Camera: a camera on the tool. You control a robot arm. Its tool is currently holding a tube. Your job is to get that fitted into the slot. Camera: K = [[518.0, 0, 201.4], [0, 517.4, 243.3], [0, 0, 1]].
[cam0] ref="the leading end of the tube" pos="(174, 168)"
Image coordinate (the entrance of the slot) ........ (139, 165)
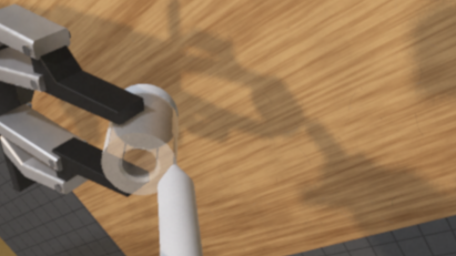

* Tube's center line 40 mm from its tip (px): (180, 233)
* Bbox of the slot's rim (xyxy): [121, 150, 157, 179]
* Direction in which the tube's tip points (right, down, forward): [-0.09, -0.69, 0.72]
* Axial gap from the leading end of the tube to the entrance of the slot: 5.4 mm
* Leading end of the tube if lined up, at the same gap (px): (138, 172)
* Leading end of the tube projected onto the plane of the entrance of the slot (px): (174, 160)
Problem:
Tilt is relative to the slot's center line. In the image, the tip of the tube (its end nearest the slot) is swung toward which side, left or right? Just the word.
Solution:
left
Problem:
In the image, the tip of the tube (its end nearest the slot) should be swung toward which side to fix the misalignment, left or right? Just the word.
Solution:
right
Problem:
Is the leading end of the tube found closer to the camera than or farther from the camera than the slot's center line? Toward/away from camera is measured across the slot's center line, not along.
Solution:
Closer
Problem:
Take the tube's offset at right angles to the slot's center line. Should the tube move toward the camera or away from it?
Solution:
away
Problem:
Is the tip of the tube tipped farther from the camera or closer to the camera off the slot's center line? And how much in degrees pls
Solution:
Farther, 1°
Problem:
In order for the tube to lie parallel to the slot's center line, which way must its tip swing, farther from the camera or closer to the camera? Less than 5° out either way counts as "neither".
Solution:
neither
